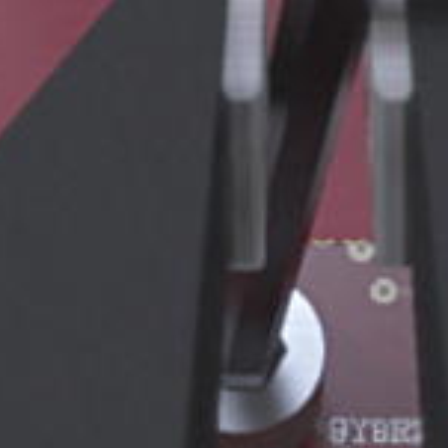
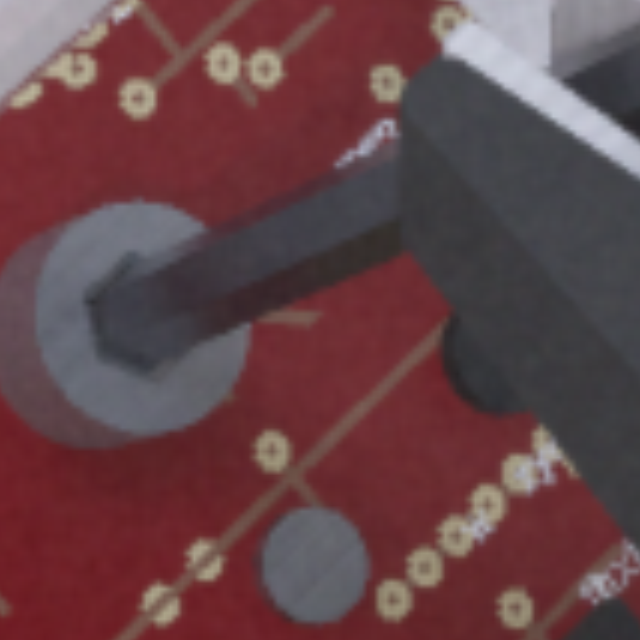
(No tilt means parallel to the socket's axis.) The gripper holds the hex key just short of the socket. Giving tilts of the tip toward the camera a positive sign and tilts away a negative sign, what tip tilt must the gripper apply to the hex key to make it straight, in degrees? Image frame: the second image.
-7°
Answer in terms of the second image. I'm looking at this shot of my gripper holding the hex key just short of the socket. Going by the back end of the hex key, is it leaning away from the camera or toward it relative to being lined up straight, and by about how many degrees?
Away from the camera, 7°
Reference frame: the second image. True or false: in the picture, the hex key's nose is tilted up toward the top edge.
False
